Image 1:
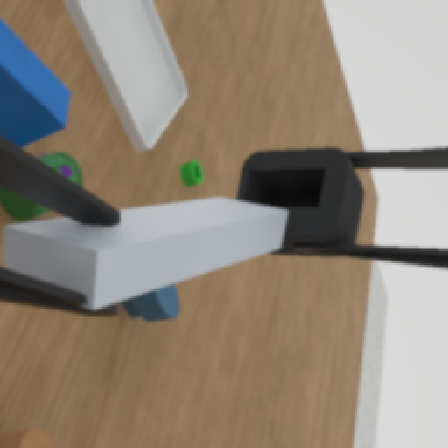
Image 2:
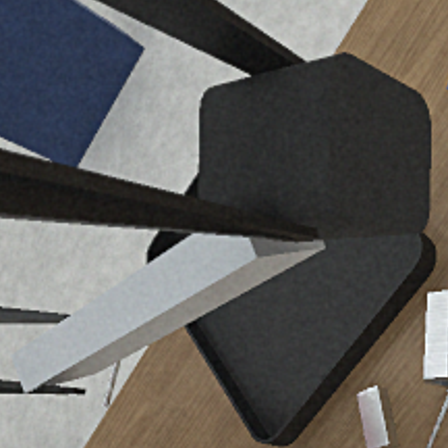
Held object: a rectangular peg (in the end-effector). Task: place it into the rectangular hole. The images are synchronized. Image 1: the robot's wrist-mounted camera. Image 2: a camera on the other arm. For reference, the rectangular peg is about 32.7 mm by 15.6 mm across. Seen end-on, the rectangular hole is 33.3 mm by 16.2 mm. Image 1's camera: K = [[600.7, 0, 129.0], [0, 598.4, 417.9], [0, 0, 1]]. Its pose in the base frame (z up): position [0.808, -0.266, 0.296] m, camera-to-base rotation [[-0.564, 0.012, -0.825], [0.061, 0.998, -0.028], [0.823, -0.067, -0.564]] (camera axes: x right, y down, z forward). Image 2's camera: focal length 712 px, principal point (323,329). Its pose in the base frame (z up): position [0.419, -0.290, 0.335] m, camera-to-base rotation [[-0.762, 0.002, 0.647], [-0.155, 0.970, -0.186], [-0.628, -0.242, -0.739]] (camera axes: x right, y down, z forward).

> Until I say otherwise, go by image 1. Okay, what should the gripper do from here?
Tilt the rectangular peg's rear end 7 degrees right and 19 degrees up in the image, pivoting on its tip. Roll it 10 degrees counterclockwise, as seen from its rear end. Move the rectangular peg 14.0 mm right and 13.1 mm up in the image. Then guide it straight in.

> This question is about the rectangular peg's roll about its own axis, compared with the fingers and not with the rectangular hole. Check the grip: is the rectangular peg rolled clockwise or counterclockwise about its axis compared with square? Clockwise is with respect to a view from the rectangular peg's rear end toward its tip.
clockwise
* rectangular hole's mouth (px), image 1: (283,188)
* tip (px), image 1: (249,222)
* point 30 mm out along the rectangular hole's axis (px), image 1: (261,163)
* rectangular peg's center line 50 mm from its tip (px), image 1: (193,234)
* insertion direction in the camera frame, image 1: [0.50, -0.01, 0.87]
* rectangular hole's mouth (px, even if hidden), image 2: (266,165)
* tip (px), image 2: (283,227)
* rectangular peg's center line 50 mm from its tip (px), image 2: (178,290)
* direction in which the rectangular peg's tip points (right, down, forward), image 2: [0.73, -0.33, -0.60]
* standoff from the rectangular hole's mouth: 3.0 mm
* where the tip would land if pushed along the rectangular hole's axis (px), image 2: (291,226)
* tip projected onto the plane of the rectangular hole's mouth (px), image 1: (251,224)
